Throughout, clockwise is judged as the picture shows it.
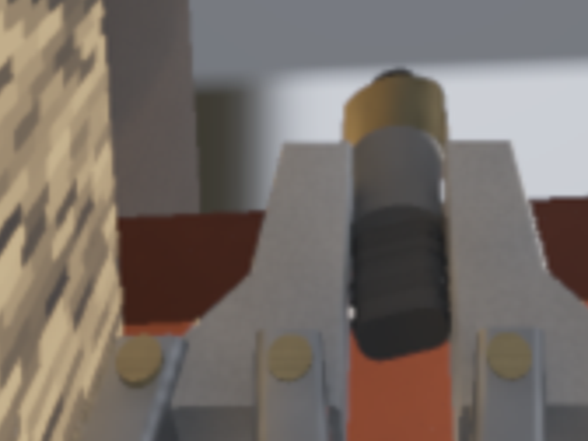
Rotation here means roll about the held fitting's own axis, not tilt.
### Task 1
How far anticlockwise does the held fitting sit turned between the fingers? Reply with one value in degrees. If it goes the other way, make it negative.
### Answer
16.2

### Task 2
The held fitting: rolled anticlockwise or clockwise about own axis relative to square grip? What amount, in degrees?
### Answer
Anticlockwise, 16.2°

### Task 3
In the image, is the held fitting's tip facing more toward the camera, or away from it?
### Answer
Away
